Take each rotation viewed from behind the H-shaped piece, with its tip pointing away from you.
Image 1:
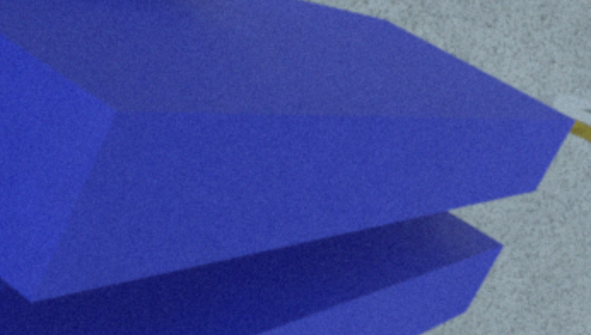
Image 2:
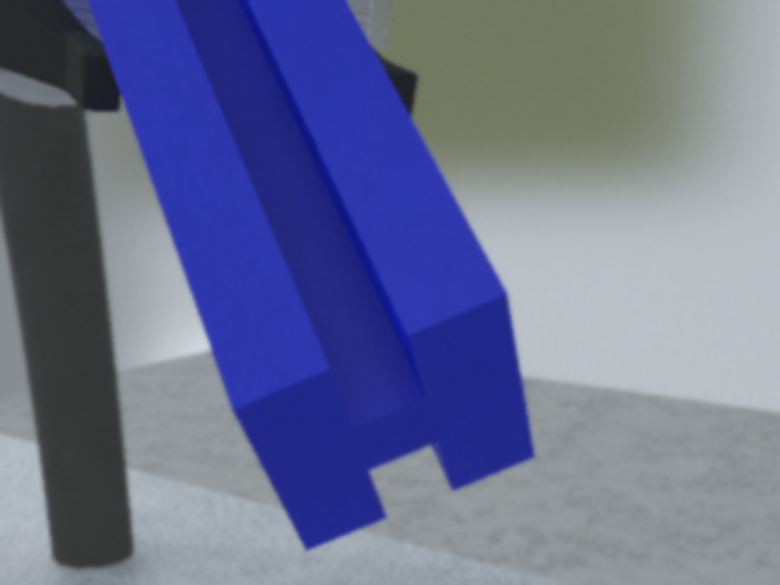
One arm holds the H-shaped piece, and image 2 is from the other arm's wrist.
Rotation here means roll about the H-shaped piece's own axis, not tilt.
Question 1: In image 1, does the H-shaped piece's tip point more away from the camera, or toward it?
Away

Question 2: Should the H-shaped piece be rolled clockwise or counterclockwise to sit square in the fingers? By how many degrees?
Counterclockwise, 30 degrees

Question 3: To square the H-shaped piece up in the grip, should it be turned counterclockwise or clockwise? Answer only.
Counterclockwise
